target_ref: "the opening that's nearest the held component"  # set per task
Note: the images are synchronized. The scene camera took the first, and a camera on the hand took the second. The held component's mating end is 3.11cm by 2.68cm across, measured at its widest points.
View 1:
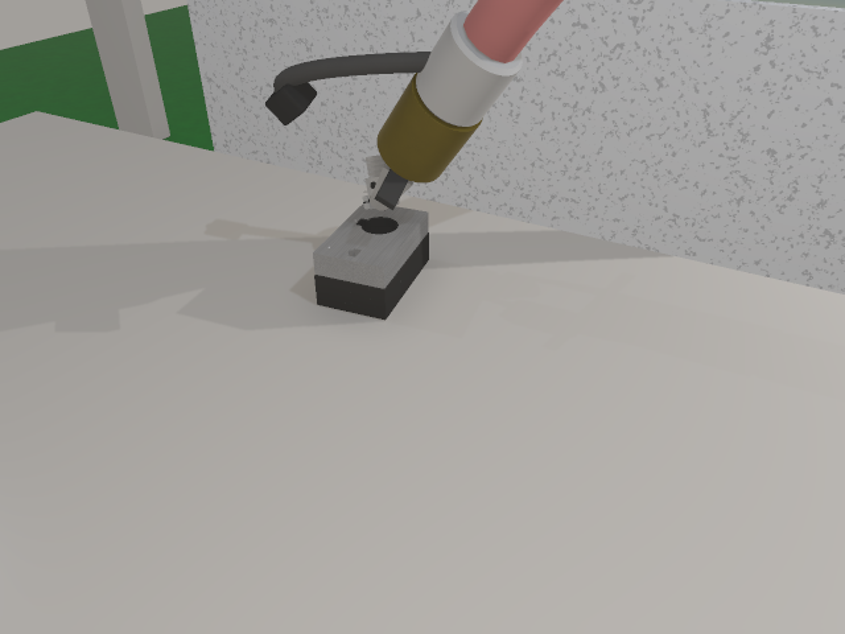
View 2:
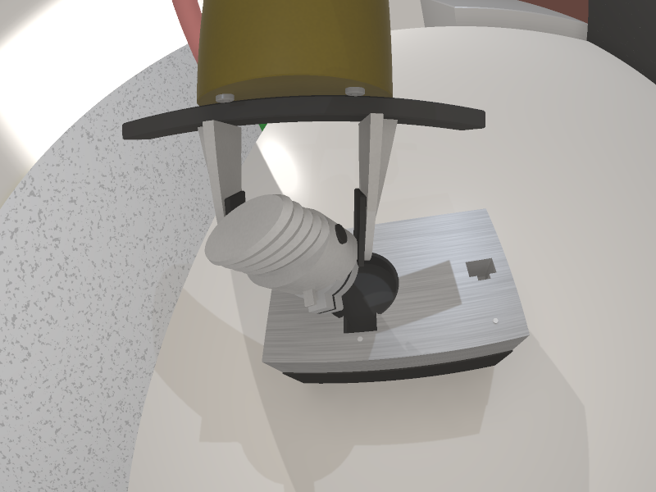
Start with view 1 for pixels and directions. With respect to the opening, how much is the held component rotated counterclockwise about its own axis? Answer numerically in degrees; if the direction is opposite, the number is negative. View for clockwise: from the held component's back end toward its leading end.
4
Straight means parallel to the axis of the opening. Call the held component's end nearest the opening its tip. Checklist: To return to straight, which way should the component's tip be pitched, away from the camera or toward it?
The tip should be pitched 23° away from the camera.
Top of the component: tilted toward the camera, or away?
Away
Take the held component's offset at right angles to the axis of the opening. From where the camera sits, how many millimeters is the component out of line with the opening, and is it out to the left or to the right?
5 mm, to the right
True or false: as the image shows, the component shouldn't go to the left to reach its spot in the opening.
False
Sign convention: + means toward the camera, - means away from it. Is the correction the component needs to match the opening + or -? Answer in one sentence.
The correction is +.
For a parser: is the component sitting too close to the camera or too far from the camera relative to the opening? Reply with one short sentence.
It is too far from the camera.
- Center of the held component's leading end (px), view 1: [384, 206]
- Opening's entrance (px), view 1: [379, 225]
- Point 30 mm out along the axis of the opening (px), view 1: [378, 193]
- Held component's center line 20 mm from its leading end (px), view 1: [380, 183]
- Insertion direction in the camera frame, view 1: [-0.01, 0.82, 0.58]
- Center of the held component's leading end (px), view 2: [328, 266]
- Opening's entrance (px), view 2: [359, 284]
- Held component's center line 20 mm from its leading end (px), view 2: [294, 252]
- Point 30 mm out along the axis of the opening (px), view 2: [342, 239]
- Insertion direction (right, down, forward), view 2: [0.27, 0.59, 0.76]
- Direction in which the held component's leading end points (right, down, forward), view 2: [0.54, 0.27, 0.80]
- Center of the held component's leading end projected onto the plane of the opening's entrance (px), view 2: [337, 284]
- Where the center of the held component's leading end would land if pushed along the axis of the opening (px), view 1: [385, 221]
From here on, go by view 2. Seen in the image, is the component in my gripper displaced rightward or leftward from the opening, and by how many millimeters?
Leftward, 8 mm
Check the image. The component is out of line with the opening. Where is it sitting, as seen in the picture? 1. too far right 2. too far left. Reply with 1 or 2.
2
